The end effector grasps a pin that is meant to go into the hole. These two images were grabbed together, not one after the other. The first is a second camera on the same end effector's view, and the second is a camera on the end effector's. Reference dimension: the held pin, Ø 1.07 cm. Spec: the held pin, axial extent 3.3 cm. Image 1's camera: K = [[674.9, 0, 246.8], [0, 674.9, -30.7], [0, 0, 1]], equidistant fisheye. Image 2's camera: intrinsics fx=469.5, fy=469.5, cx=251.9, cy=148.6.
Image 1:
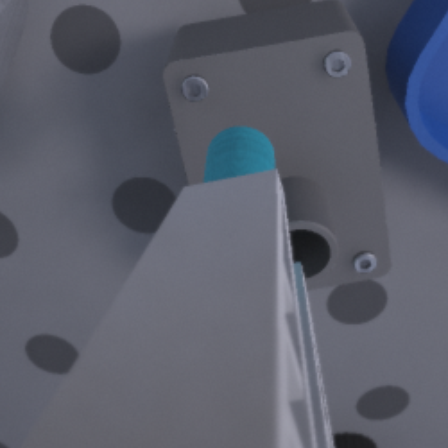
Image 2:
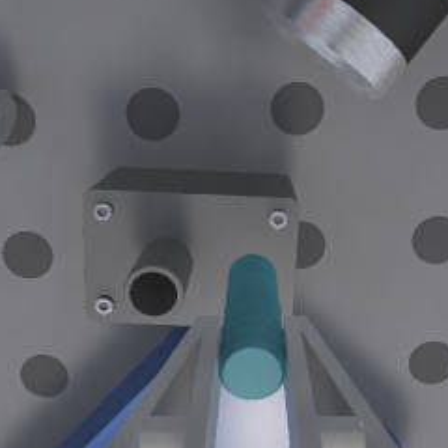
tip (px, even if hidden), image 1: (240, 154)
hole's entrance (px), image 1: (299, 255)
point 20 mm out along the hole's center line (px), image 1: (308, 329)
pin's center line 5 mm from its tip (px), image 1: (240, 168)
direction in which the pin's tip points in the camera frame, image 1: [0.00, -0.19, 0.98]
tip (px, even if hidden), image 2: (252, 275)
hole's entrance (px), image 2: (153, 294)
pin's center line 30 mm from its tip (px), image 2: (252, 360)
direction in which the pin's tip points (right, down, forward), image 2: [0.00, -0.19, 0.98]
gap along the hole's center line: 1.1 mm
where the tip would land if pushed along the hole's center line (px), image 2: (252, 272)
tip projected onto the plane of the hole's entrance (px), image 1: (240, 151)
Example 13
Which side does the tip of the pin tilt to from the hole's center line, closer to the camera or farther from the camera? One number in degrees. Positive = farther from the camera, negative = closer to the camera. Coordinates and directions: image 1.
0.0
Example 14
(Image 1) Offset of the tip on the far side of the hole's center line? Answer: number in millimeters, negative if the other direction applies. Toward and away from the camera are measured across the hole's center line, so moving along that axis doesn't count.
-21.4
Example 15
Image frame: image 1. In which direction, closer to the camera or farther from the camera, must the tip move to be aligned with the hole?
farther
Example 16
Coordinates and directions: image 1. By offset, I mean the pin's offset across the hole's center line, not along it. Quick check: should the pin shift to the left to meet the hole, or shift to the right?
It should shift to the right.
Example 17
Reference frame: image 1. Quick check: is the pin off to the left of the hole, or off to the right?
It's off to the left.
